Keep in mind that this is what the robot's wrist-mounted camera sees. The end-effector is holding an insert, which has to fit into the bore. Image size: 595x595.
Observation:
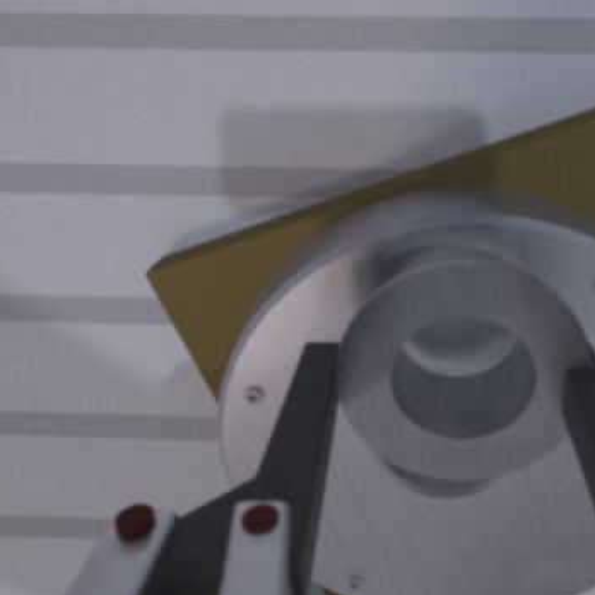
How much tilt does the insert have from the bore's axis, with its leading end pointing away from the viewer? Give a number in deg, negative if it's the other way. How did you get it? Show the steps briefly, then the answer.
If it were straight, the insert would be seen about 30° from end-on
It's seen about 30° from end-on
Its rear end leans 30 - 30 = 0°
Final answer: 0

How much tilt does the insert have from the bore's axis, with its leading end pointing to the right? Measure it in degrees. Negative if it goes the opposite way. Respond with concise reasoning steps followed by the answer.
Leading end at [457, 323]
20 mm back along its center line: [463, 380]
If it were straight, that would be at [466, 379]
The difference has a component of 2.8 px to the left
At about 5.7 px/mm, that's 2.8 / 5.7 = 0.5 mm
Its rear end leans asin(0.5 / 20) = 1° that way, so its leading end points to the right
Final answer: 1

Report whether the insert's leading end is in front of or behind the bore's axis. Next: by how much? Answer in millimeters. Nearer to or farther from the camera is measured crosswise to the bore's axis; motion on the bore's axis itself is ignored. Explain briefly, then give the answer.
Leading end at [457, 323], bore at [448, 437]
Gap along the axis ≈ 6.4 mm
Pushed straight in, it lands at [455, 308]
Its miss has a component of 127.6 px toward the viewer
Scale that way ≈ 3.81 px/mm
Offset = 127.6 / 3.81 = 33.5 mm
Final answer: in front, 33.5 mm

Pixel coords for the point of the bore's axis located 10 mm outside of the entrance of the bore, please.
[451, 467]

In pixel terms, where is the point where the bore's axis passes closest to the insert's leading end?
[450, 456]
